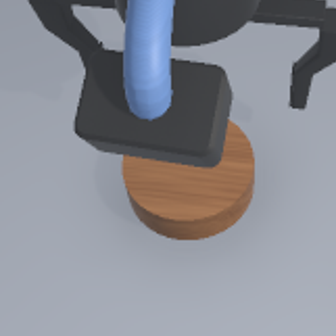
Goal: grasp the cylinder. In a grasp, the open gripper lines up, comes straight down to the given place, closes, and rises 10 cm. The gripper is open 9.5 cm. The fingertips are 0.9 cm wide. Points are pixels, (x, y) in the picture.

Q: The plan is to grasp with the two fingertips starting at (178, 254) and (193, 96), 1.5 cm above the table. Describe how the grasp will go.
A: It's held firmly, and lifts cleanly.
